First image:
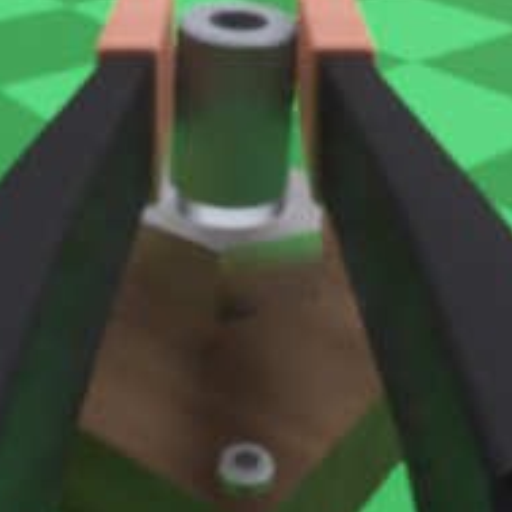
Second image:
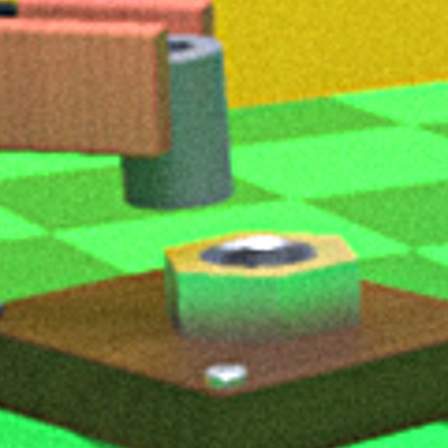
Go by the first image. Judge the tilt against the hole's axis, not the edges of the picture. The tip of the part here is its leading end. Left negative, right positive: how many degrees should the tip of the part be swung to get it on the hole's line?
2.1°

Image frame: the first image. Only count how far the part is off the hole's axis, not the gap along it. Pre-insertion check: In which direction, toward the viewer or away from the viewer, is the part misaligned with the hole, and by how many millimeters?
Toward the viewer, 13.5 mm

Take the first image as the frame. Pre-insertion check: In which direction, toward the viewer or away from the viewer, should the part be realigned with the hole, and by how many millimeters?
Away from the viewer, 13.5 mm

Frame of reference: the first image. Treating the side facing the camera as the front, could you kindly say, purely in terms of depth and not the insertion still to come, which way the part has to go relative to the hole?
Toward the back
